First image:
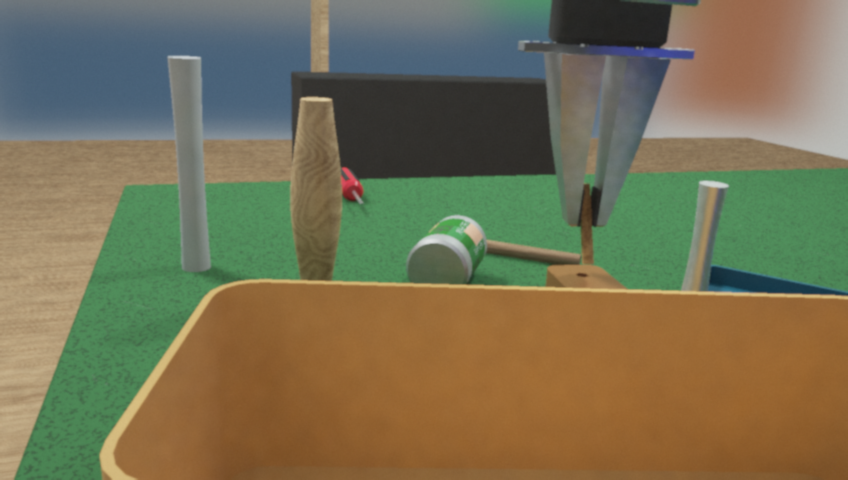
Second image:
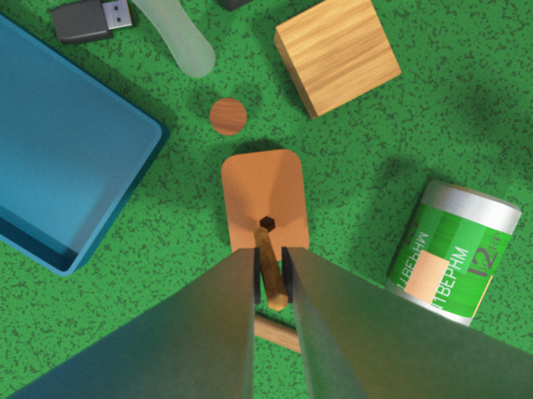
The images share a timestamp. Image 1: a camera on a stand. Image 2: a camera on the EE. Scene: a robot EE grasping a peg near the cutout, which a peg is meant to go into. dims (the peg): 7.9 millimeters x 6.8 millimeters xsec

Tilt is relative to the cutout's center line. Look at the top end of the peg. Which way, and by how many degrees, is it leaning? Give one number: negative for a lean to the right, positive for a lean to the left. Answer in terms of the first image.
+9.8°

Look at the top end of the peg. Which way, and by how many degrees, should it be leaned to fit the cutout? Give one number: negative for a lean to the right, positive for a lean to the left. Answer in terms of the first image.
-9.8°

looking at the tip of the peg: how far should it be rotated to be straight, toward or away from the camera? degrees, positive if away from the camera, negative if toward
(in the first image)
+9.3°

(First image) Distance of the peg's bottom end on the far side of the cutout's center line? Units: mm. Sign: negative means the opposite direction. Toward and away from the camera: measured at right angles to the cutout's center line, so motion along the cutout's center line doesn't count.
+3.8

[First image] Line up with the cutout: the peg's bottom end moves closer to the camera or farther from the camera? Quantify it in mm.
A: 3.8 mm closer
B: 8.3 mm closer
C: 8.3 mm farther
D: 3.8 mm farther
A

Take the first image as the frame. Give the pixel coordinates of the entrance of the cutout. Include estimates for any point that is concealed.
(582, 275)

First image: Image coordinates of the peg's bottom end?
(588, 263)

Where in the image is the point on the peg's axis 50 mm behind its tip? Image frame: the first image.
(584, 190)

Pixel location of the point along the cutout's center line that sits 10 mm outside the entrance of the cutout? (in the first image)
(584, 261)

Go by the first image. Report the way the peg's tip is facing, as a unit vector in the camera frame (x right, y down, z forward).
[0.08, 0.99, 0.10]

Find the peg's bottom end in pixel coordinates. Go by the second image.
(259, 233)

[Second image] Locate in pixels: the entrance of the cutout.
(267, 224)

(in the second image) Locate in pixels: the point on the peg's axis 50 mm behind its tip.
(276, 294)

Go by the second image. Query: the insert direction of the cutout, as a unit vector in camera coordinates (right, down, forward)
[-0.02, -0.15, 0.99]

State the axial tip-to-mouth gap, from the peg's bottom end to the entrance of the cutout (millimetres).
7.2 mm

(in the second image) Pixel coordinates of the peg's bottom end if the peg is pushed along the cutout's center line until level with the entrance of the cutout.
(259, 229)

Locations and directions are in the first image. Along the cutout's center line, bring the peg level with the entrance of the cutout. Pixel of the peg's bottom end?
(586, 273)
